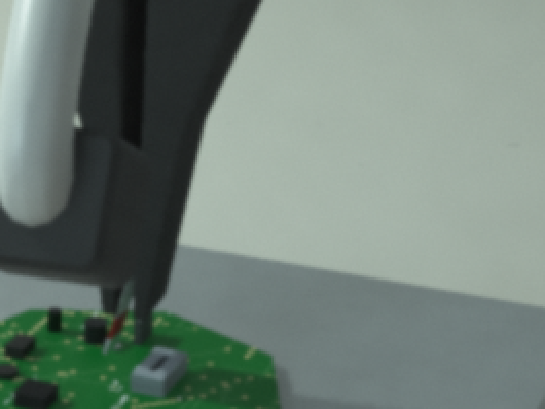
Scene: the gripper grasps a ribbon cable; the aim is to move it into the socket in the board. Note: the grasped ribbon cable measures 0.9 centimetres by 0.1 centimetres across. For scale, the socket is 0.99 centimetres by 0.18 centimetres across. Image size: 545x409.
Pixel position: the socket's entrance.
(159, 362)

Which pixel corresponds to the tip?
(110, 348)

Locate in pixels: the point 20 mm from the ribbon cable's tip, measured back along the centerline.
(133, 275)

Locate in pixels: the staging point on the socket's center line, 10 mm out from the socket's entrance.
(161, 325)

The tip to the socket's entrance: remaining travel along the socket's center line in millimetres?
1 mm

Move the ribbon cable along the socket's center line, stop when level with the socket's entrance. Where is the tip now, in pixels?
(109, 352)

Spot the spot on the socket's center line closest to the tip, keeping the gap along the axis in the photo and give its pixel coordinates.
(160, 357)

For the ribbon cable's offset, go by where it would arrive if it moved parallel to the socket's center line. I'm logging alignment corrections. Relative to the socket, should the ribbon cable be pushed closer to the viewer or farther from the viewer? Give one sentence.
It should be pushed closer to the viewer.

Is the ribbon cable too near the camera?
No

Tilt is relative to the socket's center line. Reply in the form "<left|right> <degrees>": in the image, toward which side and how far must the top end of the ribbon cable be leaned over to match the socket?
left 15

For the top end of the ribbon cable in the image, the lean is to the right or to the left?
right

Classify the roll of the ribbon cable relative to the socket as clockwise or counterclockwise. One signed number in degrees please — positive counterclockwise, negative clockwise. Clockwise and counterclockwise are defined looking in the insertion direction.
+2

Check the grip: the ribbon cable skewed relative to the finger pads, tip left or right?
Left

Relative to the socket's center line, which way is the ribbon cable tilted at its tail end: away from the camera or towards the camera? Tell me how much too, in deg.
Away, 3°

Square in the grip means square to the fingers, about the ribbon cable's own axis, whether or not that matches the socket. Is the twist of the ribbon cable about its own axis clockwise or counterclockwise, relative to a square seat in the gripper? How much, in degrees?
Clockwise, 1°
